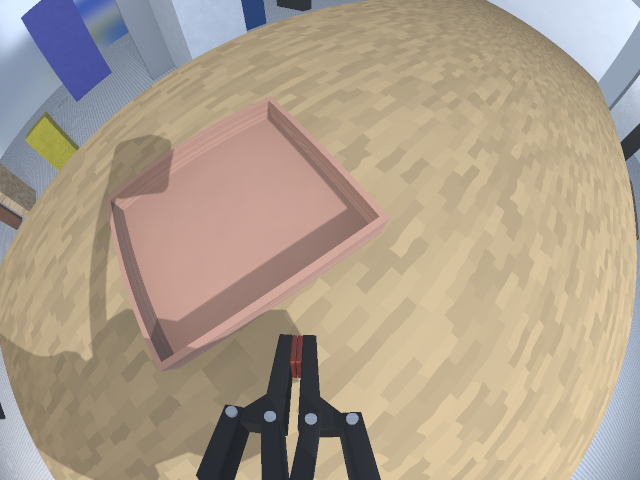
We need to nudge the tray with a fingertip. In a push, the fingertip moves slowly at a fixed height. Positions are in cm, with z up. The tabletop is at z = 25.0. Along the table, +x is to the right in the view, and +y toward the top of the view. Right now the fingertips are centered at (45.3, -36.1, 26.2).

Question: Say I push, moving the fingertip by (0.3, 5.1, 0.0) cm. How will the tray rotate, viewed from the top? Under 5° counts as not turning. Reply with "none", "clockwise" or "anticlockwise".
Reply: anticlockwise

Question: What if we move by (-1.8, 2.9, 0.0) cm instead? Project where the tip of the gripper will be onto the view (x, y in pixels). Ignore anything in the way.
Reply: (265, 286)
